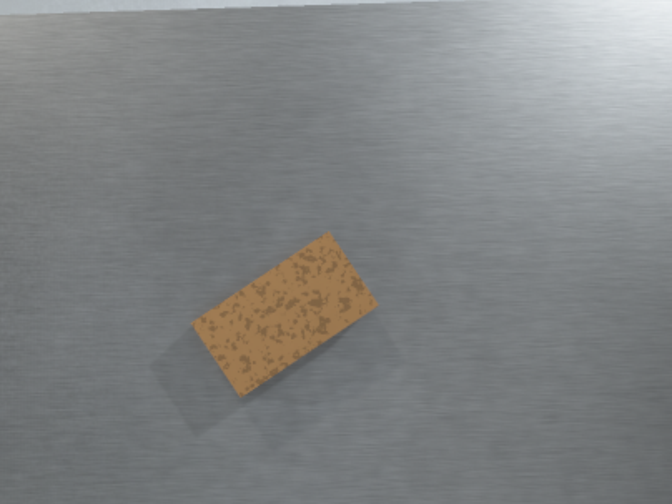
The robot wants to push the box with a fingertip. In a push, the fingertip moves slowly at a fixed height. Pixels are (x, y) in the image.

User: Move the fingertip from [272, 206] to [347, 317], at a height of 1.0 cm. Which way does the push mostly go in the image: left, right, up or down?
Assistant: down

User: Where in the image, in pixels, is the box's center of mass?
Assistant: [283, 314]

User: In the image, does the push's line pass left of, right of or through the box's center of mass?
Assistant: Right of it

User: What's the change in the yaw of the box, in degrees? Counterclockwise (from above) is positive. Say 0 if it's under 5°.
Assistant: -49
